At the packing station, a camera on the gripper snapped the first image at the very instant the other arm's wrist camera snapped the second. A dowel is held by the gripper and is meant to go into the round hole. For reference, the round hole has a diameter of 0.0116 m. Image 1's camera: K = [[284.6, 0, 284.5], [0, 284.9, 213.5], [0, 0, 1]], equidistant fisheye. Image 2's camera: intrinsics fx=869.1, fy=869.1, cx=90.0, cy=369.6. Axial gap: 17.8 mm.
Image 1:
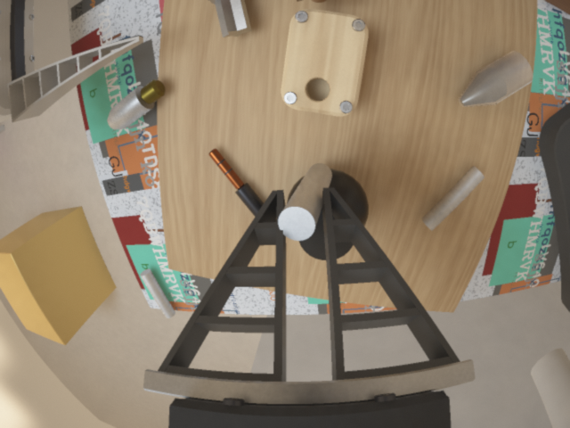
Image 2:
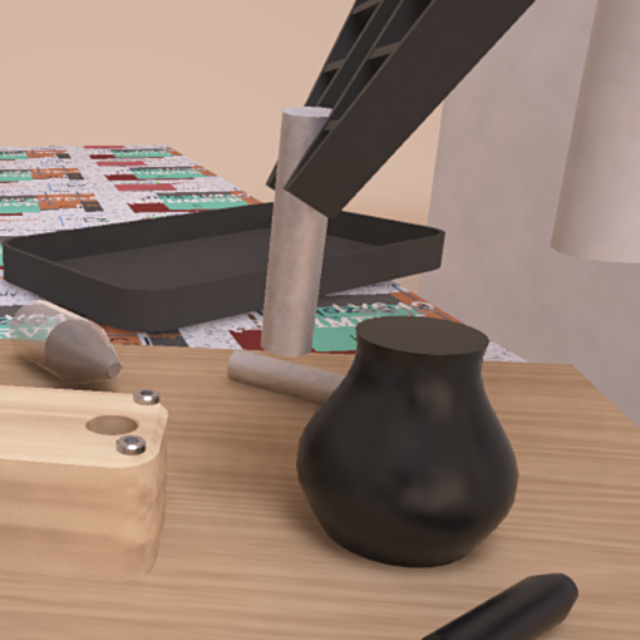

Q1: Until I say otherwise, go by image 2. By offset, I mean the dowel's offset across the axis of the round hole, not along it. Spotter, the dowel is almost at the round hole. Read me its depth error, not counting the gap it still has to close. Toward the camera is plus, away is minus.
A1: -5.5 mm
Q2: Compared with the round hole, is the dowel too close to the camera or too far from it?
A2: Too far
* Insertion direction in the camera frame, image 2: [0.00, 0.94, 0.35]
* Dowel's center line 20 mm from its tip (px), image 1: [312, 189]
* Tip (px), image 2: [286, 346]
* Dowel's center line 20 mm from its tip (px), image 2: [295, 257]
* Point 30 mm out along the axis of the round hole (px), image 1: [314, 88]
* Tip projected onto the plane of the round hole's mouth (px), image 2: [280, 421]
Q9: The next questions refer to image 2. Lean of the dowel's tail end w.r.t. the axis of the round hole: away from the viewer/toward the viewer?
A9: Toward
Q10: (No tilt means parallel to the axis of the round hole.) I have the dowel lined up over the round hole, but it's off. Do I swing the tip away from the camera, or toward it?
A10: Toward the camera.
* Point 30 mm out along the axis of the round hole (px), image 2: [112, 293]
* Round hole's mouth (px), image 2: [111, 423]
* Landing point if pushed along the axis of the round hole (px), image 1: [320, 164]
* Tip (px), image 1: [319, 174]
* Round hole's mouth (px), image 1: [317, 89]
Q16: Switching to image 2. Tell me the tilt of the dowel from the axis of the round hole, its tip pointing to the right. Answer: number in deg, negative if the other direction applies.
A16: -1
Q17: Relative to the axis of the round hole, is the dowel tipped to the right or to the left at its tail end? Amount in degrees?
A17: 1° right
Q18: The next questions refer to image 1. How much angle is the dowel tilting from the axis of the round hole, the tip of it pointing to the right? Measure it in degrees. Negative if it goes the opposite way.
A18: 6
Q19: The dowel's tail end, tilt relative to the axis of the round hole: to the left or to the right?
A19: Left
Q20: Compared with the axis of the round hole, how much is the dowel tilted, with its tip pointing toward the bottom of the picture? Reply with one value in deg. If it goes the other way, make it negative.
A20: 0
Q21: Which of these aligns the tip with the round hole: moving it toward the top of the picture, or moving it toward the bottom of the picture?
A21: Up
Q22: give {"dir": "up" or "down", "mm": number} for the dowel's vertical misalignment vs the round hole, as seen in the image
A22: {"dir": "down", "mm": 37.5}
